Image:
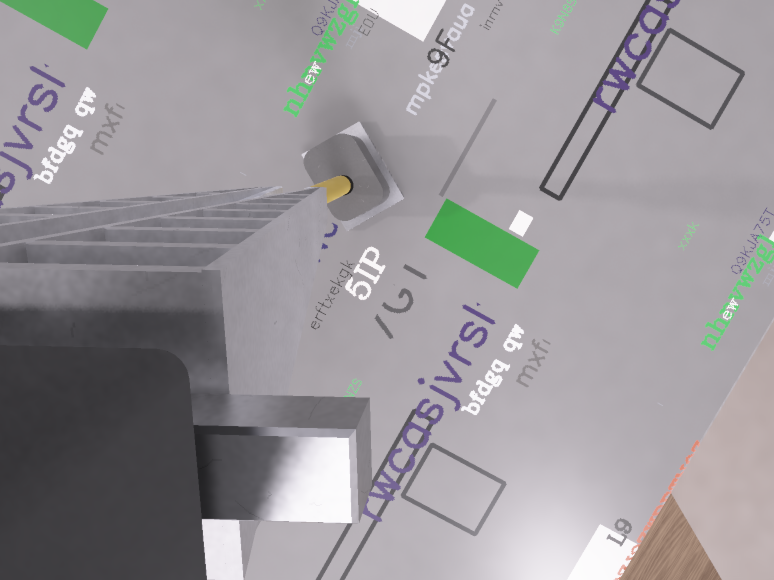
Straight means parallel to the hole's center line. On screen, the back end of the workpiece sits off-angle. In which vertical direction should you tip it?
Up
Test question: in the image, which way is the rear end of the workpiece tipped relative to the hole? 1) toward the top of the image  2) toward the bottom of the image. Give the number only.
2
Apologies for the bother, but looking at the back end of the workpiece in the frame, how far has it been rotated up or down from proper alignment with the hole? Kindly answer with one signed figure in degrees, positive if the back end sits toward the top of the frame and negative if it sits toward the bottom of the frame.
-6°
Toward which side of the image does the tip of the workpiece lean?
Right
